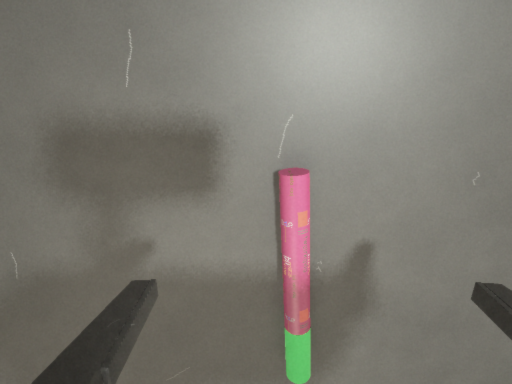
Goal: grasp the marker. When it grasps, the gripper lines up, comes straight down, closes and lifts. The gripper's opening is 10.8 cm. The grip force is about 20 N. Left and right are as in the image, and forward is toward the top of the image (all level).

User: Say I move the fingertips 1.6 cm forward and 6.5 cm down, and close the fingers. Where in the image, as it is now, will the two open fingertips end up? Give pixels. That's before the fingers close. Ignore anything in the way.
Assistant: (193, 185) and (396, 186)

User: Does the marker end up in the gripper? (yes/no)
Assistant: yes
